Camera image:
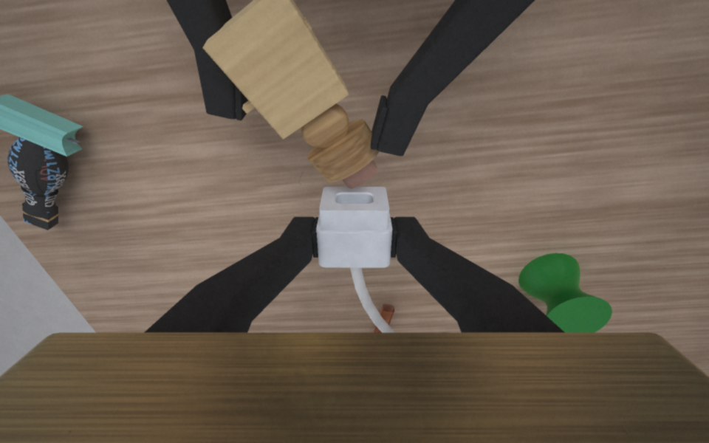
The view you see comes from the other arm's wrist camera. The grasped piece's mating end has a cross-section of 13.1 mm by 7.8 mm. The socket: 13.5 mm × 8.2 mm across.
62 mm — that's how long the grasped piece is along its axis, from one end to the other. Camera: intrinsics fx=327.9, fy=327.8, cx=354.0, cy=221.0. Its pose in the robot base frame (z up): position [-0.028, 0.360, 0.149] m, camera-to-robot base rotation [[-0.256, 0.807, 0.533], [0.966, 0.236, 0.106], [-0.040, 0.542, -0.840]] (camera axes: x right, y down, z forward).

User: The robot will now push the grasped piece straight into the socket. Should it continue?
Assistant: No. Tilt the grasped piece's back end 30 deg to the right and 17 deg further from the camera, pivoting on its tip. Twist it 7 deg clockwise, as seen from its back end. Move the grasped piece 2.9 mm to the left and 5.7 mm nearer to the camera. Then push it straight in.
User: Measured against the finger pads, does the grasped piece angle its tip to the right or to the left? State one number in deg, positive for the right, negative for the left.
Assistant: 42
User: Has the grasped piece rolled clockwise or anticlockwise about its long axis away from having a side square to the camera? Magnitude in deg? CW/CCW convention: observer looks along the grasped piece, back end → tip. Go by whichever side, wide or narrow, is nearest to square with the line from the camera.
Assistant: 10 deg clockwise
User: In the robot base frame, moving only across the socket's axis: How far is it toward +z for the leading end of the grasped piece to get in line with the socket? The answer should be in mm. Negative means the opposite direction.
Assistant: 5.7
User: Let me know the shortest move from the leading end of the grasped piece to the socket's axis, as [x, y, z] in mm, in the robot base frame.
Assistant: [0.5, -2.7, 5.7]
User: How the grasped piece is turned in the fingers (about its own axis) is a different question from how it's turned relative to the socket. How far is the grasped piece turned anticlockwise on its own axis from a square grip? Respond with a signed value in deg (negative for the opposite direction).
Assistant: 18
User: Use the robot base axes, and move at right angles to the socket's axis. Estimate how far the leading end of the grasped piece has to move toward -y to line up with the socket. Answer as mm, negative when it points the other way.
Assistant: 2.7
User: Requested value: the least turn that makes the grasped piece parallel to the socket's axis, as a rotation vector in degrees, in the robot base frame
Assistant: [5, -16, -30]
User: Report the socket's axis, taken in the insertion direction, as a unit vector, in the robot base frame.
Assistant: [0.97, 0.26, 0.03]
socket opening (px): (354, 197)
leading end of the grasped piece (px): (362, 176)
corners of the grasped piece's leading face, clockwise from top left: (346, 179), (374, 162), (378, 173), (349, 190)
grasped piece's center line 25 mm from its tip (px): (324, 125)
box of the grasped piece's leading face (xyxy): [346, 162, 378, 190]
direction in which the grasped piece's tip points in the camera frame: [0.51, 0.58, 0.64]
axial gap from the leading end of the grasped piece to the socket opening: 6.1 mm
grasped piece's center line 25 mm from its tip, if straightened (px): (363, 106)
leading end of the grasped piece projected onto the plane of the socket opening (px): (362, 191)
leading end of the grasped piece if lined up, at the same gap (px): (354, 182)
